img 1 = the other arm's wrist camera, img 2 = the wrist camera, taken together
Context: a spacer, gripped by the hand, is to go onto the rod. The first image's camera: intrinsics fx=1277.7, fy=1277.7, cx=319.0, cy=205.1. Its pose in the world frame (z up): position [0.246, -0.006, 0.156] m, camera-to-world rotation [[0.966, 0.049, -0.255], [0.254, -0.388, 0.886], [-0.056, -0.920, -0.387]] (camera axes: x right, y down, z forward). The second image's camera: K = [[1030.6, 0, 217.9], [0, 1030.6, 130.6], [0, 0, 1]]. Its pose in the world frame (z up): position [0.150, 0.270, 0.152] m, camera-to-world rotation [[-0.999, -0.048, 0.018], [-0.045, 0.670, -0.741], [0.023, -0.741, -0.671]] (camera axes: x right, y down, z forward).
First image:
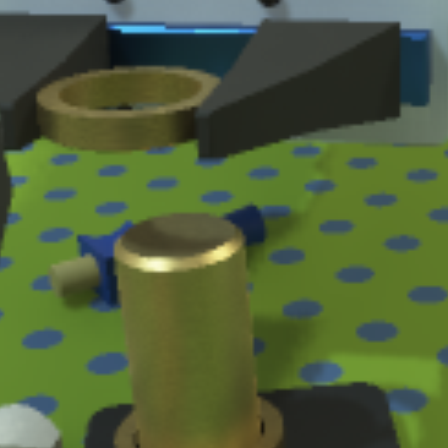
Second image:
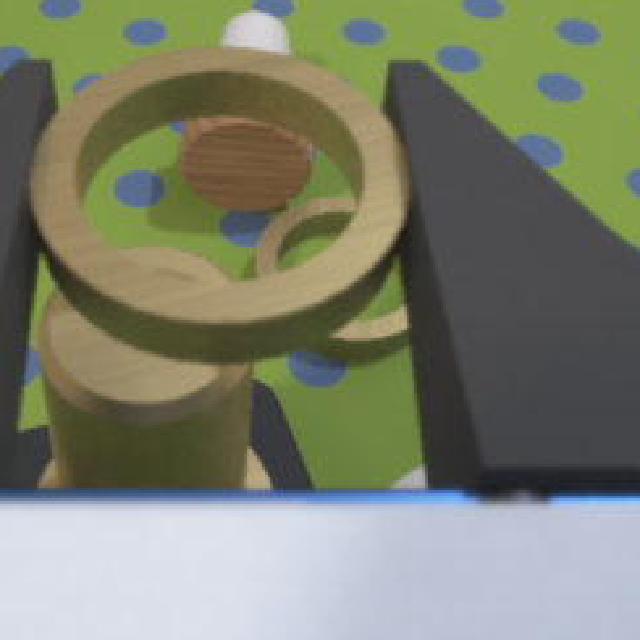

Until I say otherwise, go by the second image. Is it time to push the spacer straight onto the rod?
Not yet. Swing the spacer's rear end 2 degrees to the far side, pivoting on its leading end. Shift the spacer 7.5 mm left and 3.6 mm to the far side. Then slide it straight on.
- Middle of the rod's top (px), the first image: [178, 234]
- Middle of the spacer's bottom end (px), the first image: [133, 123]
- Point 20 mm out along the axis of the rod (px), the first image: [167, 135]
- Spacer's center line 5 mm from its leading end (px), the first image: [131, 97]
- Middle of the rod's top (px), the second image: [146, 319]
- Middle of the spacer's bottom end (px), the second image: [219, 212]
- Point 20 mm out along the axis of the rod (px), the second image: [142, 193]
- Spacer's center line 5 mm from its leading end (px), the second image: [219, 176]
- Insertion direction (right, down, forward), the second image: [-0.02, 0.74, 0.67]
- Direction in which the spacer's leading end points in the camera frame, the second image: [0.00, 0.71, 0.70]
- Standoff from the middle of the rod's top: 21.0 mm
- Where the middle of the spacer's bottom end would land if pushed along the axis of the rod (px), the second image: [215, 344]
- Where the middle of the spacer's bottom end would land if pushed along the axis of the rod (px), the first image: [145, 226]
